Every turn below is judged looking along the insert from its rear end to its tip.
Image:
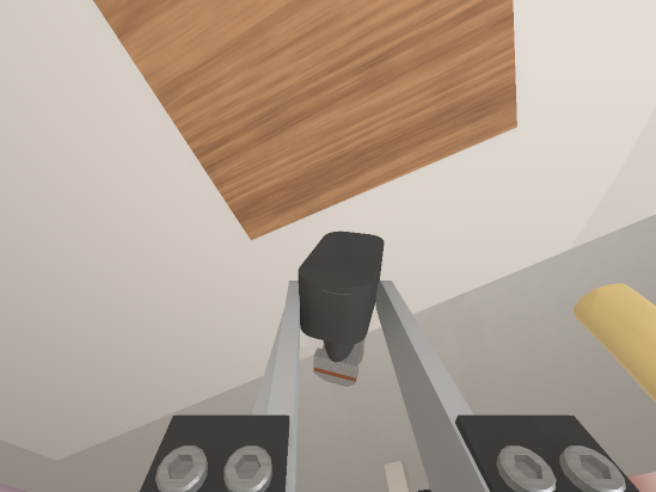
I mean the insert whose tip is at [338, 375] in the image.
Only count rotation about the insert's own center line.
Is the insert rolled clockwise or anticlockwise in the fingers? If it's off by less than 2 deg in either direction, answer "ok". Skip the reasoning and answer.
clockwise

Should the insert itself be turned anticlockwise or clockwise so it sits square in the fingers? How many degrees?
anticlockwise, 20 deg
